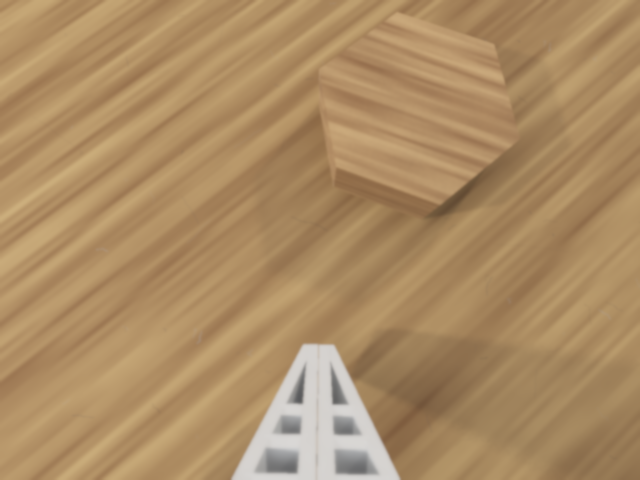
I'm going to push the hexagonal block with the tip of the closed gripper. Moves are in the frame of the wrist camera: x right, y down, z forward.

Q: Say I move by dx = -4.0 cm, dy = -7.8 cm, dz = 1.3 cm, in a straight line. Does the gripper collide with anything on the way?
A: No

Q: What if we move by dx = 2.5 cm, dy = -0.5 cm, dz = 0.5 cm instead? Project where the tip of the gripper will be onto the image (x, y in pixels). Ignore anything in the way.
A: (403, 345)

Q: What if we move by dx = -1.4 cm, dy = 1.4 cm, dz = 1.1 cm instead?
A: (273, 397)

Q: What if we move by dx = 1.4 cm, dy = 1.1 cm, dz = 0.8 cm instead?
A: (364, 394)

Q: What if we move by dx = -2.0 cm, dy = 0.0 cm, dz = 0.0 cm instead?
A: (248, 366)

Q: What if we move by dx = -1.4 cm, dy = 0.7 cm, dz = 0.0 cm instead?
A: (267, 392)

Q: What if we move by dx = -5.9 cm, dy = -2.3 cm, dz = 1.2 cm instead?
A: (131, 282)
